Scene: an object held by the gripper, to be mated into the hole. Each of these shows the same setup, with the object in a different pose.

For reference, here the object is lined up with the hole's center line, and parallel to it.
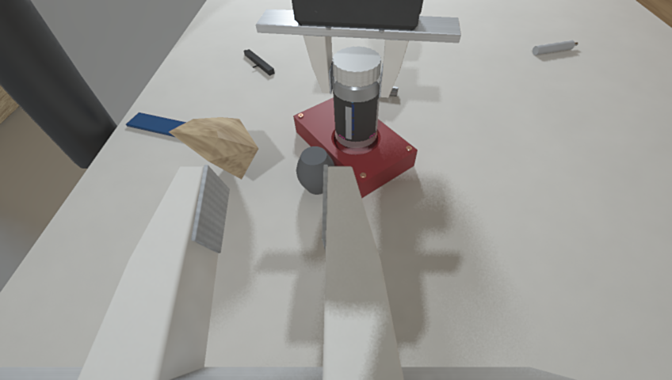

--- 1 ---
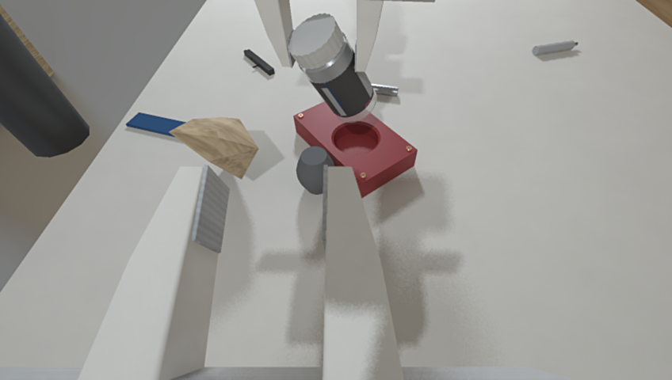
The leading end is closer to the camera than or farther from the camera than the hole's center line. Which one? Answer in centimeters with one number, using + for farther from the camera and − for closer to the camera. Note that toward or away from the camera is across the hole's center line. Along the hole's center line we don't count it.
0.00
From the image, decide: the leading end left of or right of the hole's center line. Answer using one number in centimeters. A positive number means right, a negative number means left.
0.00
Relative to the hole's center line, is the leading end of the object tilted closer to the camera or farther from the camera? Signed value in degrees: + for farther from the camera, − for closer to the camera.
13
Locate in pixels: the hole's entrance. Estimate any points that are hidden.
(355, 136)

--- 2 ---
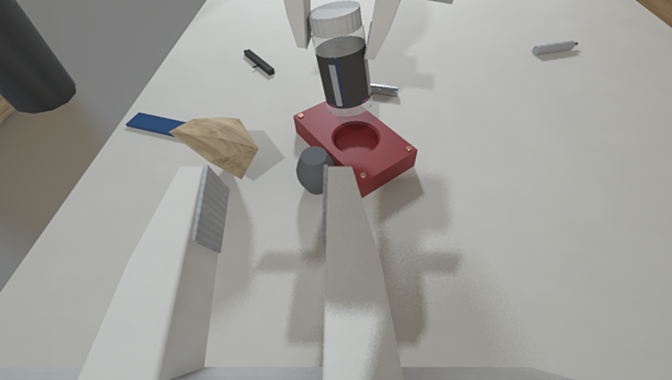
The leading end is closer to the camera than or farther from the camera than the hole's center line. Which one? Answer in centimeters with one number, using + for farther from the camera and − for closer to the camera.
0.02
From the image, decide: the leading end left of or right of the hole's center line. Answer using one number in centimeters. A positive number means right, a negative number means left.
-0.49
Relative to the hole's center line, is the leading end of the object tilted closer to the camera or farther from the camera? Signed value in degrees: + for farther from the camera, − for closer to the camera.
-6
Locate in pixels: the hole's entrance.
(355, 136)

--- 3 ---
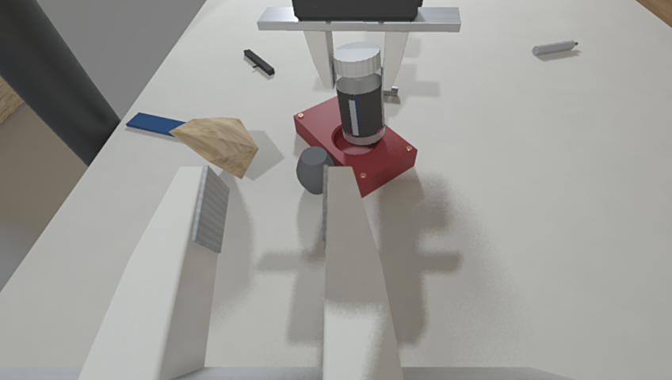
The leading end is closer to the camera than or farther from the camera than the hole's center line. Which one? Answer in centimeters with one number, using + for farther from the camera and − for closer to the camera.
-0.07
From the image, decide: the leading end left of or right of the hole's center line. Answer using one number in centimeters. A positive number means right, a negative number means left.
0.73
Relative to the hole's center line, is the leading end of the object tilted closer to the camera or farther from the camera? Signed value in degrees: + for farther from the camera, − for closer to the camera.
-6
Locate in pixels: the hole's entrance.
(355, 136)

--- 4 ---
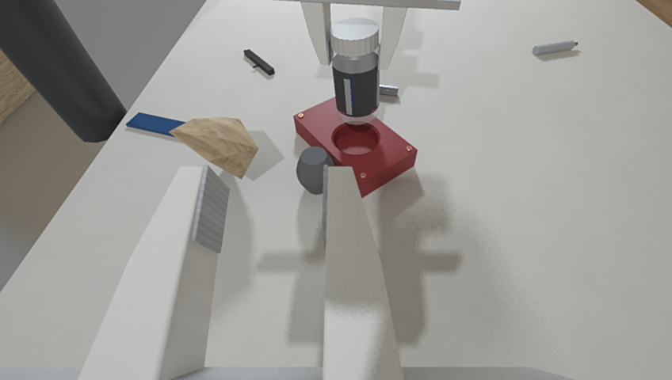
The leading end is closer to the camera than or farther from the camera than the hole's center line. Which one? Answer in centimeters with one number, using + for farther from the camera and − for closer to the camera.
1.26
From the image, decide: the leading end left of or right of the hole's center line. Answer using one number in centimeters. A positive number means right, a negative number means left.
0.16
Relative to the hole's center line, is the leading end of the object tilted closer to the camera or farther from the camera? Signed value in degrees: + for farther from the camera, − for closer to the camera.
-1
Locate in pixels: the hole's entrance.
(355, 136)

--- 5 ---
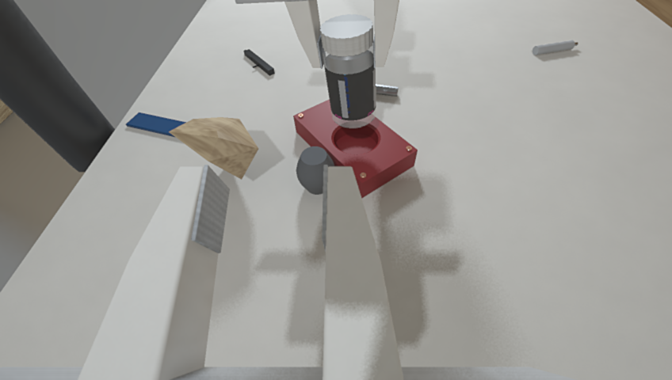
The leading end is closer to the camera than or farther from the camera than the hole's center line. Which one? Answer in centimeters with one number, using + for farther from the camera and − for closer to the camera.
-0.19
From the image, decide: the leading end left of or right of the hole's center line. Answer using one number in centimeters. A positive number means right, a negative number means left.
-0.17
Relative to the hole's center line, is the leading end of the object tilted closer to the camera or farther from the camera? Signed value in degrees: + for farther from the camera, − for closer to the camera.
-1
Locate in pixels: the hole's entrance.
(355, 136)

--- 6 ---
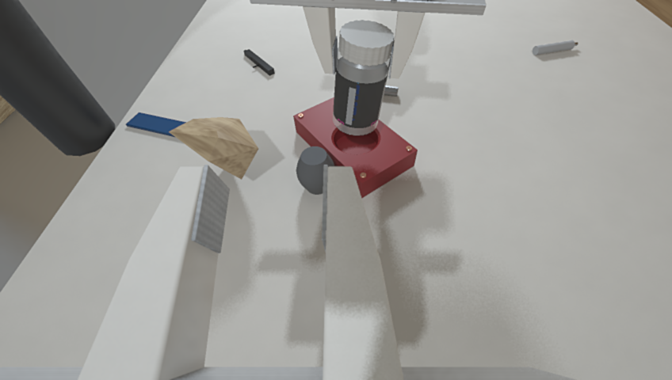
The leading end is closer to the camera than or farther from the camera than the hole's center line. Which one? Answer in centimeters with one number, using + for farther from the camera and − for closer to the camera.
-1.00
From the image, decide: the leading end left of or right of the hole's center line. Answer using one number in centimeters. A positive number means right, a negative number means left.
-0.09
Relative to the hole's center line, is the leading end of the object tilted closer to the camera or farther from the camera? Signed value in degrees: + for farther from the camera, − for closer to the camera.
1
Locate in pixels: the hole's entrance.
(355, 136)

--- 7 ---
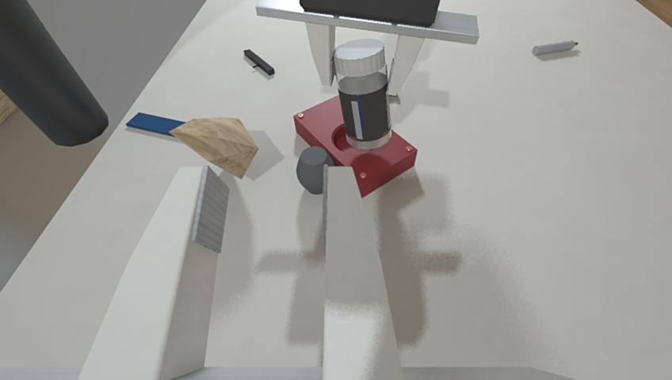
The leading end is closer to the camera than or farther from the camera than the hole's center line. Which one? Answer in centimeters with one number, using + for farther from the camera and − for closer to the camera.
-1.66
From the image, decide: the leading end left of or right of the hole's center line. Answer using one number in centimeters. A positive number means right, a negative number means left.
1.15
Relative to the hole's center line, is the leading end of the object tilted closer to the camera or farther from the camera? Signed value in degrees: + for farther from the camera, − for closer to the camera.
-7
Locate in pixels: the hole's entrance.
(355, 136)
